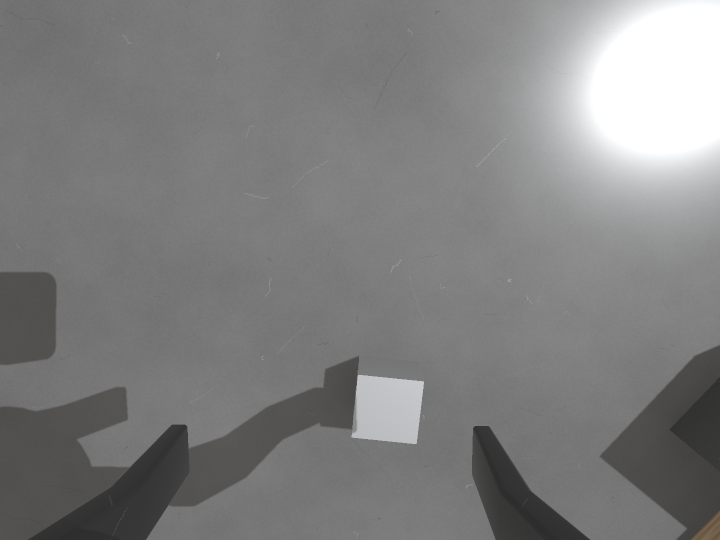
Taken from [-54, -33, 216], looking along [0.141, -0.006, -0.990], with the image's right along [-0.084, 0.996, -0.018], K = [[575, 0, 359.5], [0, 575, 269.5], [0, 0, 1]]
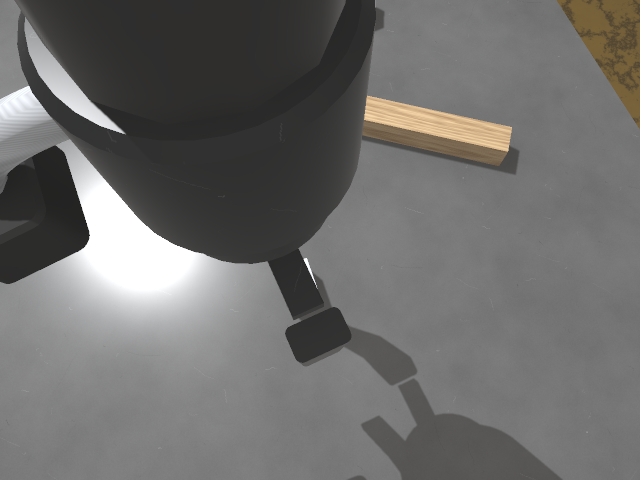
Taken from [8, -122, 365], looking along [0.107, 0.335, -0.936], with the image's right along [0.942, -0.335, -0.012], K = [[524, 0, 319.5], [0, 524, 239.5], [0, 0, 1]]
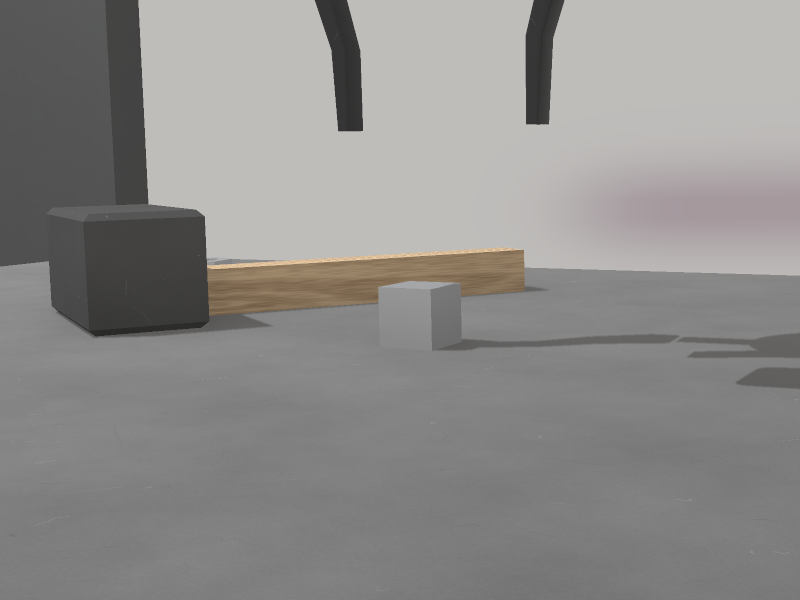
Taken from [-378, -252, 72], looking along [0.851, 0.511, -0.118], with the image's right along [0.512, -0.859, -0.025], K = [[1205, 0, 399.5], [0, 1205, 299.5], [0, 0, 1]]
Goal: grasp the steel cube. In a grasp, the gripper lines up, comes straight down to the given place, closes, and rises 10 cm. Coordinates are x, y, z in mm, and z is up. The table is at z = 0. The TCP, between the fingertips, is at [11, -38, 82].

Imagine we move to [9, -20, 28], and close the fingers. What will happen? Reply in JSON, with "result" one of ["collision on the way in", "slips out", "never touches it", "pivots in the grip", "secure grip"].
{"result": "never touches it"}

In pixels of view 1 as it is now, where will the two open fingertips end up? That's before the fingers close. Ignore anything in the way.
[290, 377] and [496, 378]

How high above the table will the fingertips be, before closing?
28 mm
